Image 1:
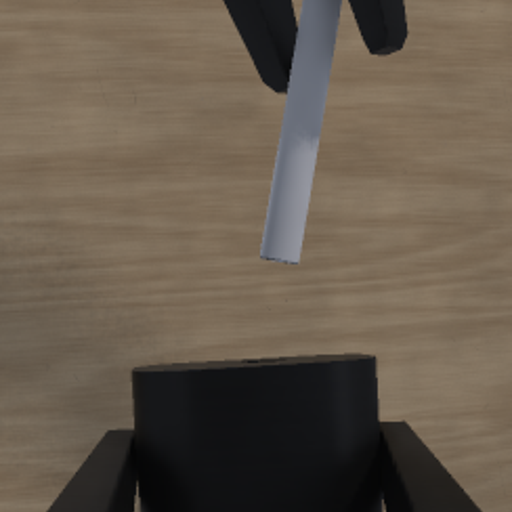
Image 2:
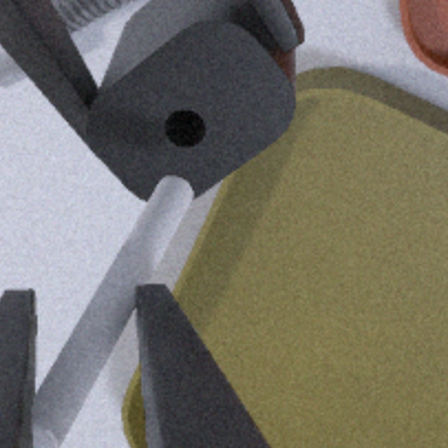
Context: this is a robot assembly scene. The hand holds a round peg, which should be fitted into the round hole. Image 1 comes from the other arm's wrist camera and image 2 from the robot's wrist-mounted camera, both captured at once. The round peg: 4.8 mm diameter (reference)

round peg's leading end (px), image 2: [175, 191]
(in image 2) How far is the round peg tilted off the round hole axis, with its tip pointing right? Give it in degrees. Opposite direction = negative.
10
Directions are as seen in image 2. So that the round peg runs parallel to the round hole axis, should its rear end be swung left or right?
right
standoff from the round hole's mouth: 11.9 mm
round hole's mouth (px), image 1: [265, 361]
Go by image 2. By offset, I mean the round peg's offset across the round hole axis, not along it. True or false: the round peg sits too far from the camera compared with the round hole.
True
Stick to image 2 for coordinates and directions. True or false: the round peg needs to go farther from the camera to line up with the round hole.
False
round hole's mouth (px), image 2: [185, 128]
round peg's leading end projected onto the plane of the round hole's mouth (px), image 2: [183, 152]
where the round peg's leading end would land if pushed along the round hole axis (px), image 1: [284, 359]
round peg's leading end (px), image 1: [278, 261]
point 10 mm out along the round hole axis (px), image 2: [178, 159]
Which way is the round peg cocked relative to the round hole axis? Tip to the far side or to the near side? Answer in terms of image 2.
near side
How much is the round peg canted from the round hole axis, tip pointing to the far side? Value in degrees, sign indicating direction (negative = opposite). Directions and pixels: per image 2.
-8
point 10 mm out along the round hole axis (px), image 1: [260, 277]
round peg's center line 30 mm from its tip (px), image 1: [318, 23]
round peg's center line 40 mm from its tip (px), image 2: [62, 393]
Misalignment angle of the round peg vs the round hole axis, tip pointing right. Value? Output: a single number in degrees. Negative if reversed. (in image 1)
-13
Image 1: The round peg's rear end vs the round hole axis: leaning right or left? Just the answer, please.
right
